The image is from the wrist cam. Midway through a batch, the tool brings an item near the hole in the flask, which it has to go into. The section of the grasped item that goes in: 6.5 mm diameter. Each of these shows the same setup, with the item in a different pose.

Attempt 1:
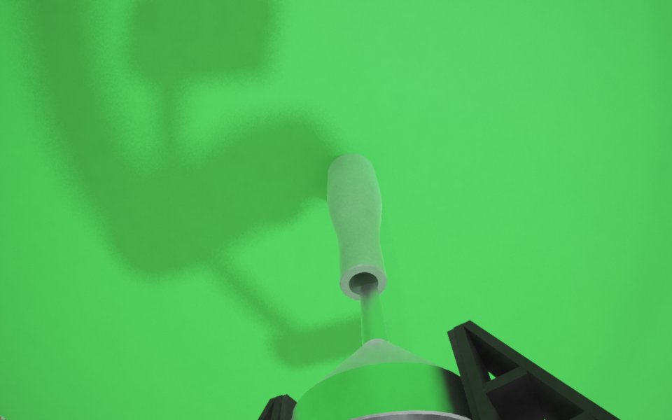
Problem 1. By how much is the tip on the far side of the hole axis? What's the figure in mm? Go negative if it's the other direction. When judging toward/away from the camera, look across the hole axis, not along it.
3
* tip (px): [368, 291]
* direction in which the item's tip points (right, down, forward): [0.00, -0.40, 0.92]

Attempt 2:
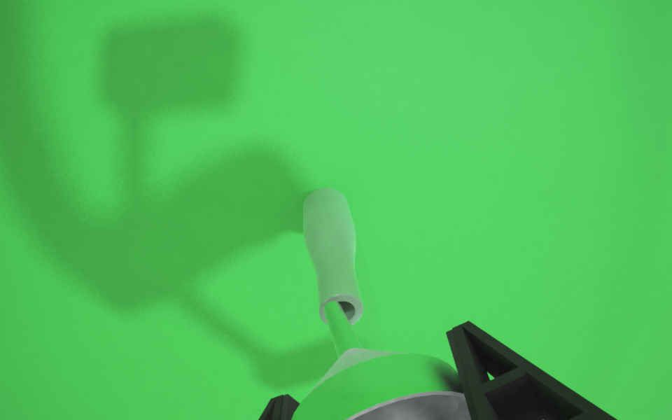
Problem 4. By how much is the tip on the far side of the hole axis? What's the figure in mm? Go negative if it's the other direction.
-4
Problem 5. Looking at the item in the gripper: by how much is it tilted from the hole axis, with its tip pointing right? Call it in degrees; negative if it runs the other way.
-8
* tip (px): [332, 308]
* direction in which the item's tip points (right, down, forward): [-0.21, -0.29, 0.93]

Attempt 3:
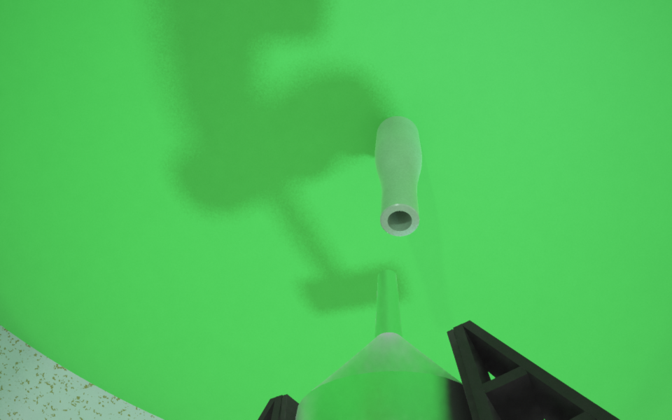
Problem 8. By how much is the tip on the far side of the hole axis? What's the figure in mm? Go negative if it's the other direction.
-1
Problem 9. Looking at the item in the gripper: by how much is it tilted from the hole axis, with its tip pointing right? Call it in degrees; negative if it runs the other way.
-3
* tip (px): [387, 276]
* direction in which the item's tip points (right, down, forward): [0.09, -0.50, 0.86]

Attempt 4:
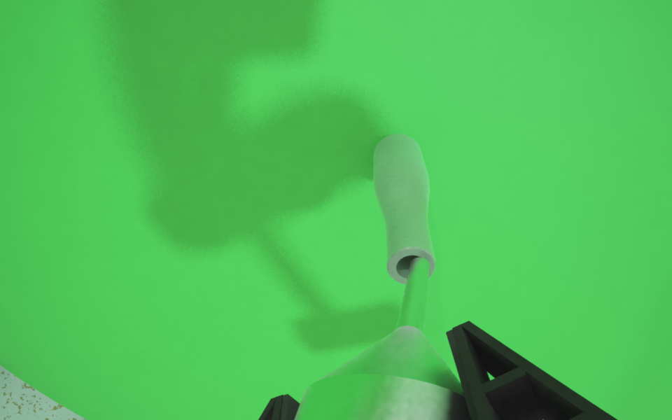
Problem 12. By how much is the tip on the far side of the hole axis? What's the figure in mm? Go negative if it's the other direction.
-1
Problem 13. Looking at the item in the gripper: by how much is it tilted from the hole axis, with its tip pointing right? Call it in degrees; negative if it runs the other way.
11
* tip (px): [420, 264]
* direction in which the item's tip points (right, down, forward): [0.26, -0.57, 0.78]
